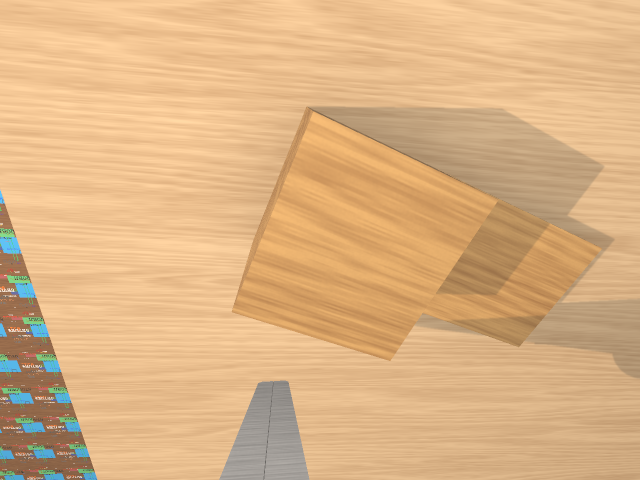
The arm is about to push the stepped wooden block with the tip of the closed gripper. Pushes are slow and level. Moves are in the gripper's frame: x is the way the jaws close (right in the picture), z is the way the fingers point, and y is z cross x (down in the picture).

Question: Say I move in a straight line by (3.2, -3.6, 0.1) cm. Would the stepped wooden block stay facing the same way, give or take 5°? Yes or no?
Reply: Yes
